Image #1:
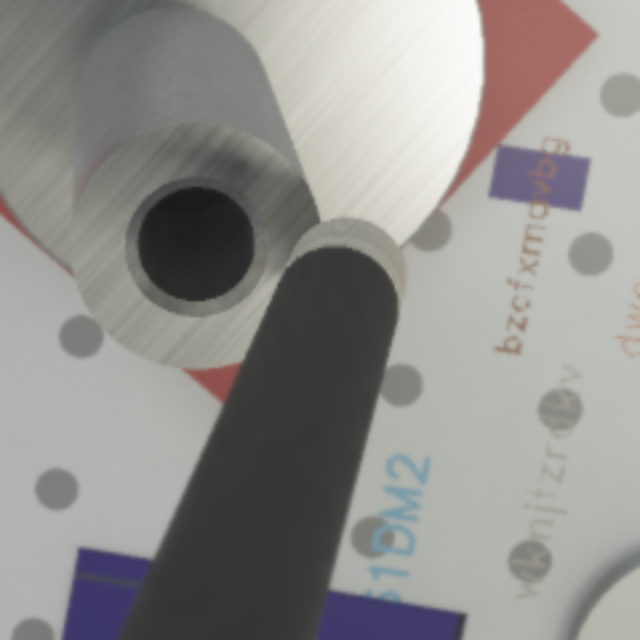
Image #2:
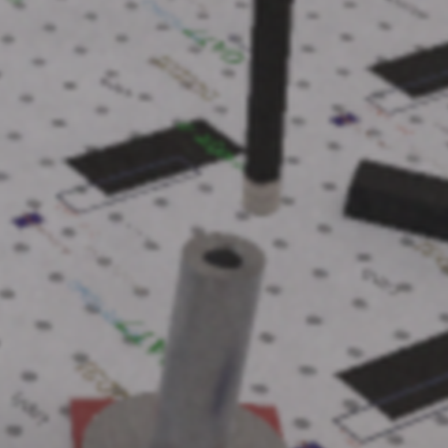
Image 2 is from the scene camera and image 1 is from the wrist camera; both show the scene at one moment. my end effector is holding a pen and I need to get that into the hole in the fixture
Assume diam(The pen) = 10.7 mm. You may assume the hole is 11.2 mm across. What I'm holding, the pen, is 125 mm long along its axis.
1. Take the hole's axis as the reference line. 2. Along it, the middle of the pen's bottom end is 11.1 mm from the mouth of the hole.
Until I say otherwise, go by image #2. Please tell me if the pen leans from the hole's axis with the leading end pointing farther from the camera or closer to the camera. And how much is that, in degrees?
farther, 8 degrees
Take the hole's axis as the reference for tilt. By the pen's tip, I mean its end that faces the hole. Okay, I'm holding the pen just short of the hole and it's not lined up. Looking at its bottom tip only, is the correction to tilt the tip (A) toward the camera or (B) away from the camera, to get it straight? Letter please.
A
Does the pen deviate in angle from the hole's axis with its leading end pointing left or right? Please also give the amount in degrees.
right, 6 degrees
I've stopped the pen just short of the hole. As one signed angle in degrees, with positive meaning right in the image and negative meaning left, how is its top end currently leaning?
-6°
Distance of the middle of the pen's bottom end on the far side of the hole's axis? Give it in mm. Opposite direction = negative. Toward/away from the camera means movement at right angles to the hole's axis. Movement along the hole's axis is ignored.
10.9
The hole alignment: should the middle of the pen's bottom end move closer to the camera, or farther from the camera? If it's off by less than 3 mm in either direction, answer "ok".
closer
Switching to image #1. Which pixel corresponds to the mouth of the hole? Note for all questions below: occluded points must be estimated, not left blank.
[196, 247]
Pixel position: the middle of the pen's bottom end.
[348, 272]
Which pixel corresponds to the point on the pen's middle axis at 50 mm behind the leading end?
[291, 435]
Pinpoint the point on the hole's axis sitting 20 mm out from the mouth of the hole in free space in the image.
[205, 300]
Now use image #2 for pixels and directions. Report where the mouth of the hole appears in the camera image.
[224, 255]
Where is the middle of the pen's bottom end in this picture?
[260, 206]
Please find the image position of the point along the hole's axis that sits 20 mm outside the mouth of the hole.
[235, 195]
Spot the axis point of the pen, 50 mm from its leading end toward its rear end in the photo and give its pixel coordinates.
[269, 61]
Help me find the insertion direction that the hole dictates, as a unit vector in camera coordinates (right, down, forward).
[-0.05, 0.77, 0.64]
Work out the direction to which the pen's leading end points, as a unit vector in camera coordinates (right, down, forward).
[0.08, 0.69, 0.72]
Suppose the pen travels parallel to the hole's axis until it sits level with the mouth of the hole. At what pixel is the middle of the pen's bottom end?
[254, 239]
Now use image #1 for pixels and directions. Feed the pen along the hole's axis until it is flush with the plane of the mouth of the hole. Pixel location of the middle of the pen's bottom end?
[337, 244]
